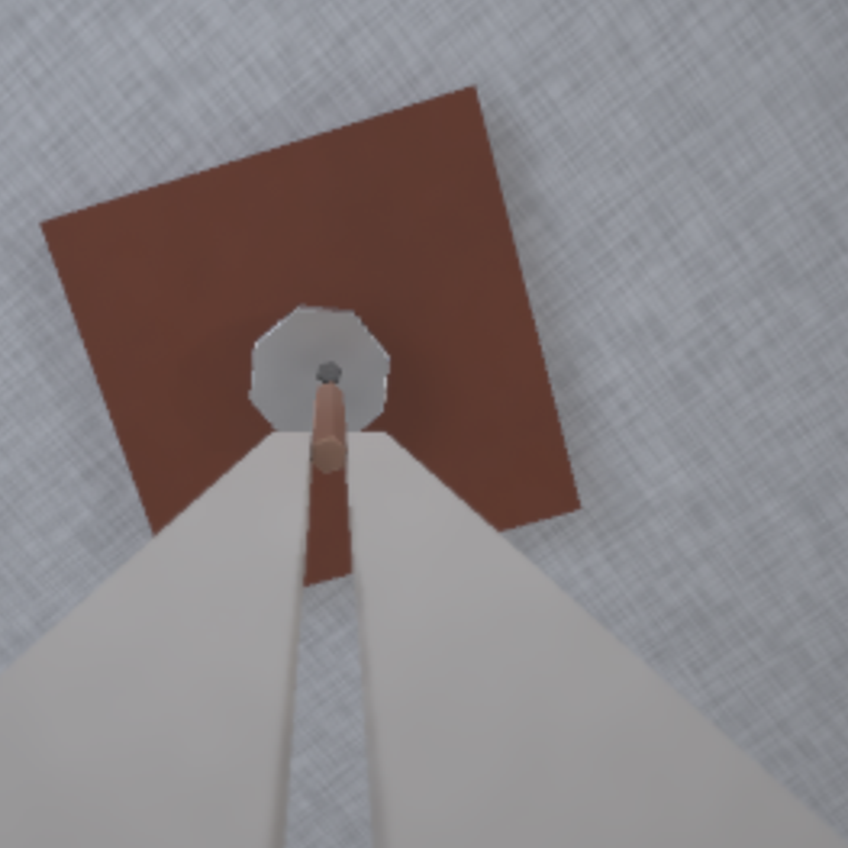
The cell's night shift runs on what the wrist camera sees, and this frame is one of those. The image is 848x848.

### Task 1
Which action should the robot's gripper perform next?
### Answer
It's lined up and straight, so slide it straight in.

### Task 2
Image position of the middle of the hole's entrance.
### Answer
(329, 374)

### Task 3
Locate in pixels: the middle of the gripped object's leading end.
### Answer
(328, 395)

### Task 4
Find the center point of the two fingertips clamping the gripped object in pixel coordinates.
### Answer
(328, 446)

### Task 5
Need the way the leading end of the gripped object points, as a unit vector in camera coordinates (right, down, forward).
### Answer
[0.00, -0.19, 0.98]

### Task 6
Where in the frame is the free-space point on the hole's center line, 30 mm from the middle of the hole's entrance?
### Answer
(329, 398)

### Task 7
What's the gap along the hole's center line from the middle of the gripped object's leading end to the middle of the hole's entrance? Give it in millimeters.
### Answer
Hard to tell when looking along the axis: probably 15 to 34 mm. A side view would help.

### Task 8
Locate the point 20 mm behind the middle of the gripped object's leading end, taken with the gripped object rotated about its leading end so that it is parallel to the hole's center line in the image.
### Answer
(328, 416)

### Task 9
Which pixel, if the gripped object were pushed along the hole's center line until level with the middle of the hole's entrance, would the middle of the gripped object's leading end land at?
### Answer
(329, 373)
